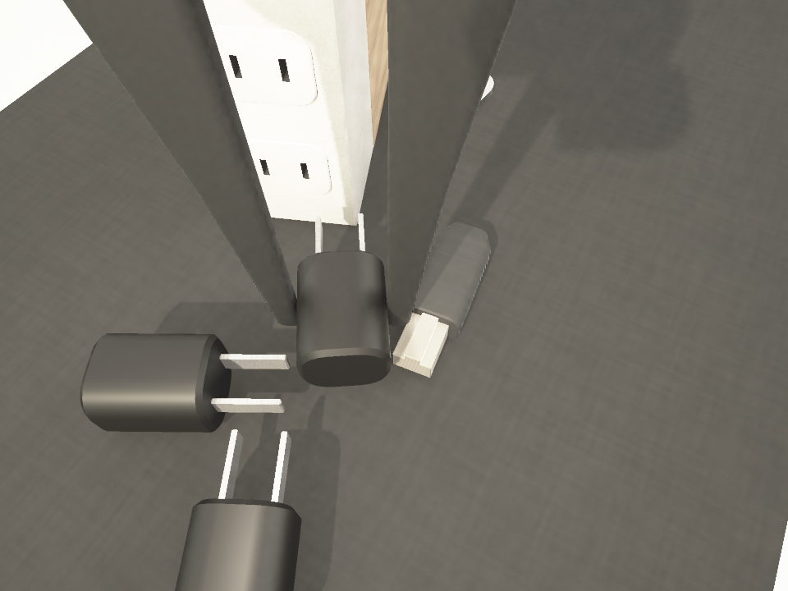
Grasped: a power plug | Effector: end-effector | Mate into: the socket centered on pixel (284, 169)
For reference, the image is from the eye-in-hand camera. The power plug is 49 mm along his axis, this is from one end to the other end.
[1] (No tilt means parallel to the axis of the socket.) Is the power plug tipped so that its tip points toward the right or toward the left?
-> Its tip points toward the left.
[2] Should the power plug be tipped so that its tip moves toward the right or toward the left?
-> Its tip should move toward the right.
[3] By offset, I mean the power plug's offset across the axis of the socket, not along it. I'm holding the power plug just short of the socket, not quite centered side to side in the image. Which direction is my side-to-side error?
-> Rightward.
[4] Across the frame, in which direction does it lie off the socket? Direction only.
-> right
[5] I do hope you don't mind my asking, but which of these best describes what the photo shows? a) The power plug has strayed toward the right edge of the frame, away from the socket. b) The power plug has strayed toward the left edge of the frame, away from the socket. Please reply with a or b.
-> a
